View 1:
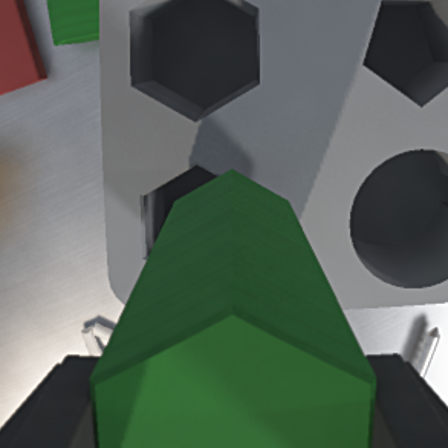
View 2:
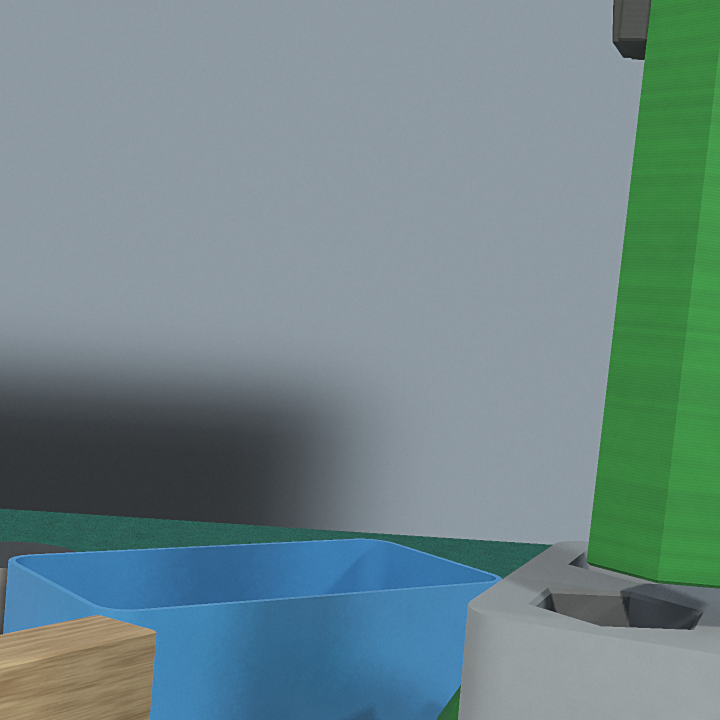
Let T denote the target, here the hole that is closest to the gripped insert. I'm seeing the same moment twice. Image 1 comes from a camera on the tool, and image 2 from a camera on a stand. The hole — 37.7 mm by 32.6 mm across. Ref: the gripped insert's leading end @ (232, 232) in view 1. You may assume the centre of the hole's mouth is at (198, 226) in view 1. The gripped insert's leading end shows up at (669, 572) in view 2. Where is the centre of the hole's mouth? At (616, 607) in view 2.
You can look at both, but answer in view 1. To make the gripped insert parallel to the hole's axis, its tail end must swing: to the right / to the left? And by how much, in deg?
Left, 1°
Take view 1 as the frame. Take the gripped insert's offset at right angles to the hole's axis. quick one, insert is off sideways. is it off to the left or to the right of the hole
to the right
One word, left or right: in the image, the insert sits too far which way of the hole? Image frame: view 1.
right
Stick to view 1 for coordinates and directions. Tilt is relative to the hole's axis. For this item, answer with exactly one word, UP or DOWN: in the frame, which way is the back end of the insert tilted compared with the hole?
UP
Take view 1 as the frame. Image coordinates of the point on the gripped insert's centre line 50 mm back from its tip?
(232, 281)
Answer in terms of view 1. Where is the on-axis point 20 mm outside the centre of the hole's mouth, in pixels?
(193, 244)
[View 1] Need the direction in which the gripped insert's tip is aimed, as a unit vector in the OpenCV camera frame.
[-0.02, 0.01, 1.00]
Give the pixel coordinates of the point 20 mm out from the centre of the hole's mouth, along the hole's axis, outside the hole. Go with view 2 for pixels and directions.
(625, 515)
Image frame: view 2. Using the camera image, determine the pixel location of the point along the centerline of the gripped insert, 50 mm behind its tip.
(696, 338)
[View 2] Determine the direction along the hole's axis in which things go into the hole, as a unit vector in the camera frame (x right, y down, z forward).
[-0.08, 1.00, 0.03]
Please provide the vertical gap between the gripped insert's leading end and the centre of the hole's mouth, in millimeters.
9.1 mm
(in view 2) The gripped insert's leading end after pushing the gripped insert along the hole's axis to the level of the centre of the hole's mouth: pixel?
(665, 614)
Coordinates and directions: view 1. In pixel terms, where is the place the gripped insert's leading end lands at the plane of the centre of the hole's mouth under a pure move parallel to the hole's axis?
(232, 225)
